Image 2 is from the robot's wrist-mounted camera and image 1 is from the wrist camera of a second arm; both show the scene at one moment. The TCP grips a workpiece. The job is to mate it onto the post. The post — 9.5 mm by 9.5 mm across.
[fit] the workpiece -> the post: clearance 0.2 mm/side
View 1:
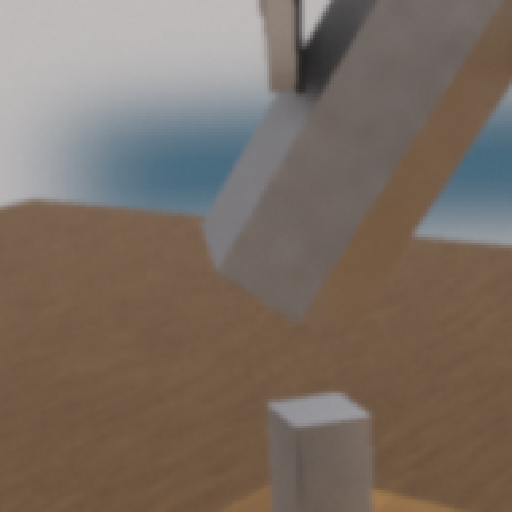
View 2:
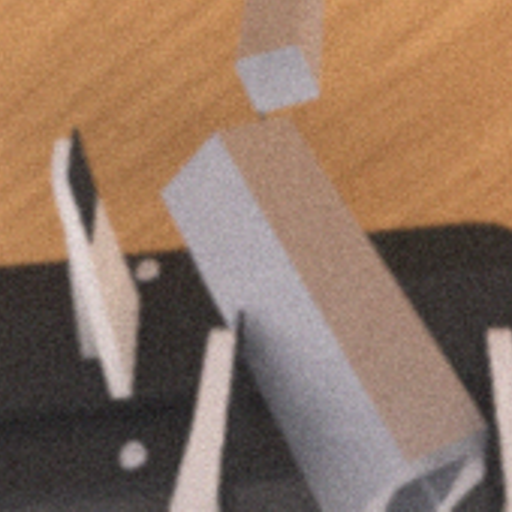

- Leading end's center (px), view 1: [275, 275]
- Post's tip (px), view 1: [318, 409]
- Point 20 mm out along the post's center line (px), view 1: [312, 243]
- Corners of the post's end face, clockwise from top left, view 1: [266, 403], [339, 392], [372, 416], [295, 427]
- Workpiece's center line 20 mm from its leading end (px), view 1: [364, 131]
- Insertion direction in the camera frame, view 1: [0.06, 0.98, 0.19]
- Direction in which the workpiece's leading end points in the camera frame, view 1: [-0.44, 0.81, 0.39]
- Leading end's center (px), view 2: [234, 172]
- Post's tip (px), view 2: [277, 79]
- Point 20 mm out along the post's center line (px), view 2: [266, 181]
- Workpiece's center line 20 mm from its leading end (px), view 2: [308, 302]
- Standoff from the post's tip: 16.8 mm
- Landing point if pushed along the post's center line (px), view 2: [246, 88]
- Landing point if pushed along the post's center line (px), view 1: [280, 415]
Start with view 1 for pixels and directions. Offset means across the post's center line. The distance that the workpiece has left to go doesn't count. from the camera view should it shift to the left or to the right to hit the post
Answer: to the right
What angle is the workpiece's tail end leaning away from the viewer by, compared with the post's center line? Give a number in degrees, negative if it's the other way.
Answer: -12
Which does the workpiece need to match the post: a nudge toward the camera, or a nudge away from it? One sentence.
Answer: It needs a nudge away from the camera.
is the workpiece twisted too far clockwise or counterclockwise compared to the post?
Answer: clockwise
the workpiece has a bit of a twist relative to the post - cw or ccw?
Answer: cw
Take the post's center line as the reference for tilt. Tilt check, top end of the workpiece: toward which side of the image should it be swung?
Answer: Left
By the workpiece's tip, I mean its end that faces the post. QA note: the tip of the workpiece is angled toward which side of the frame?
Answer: Left
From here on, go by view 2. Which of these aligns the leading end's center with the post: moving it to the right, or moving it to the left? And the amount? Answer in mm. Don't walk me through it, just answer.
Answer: 4.2 mm right
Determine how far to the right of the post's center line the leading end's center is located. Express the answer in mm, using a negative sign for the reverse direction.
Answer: -4.2
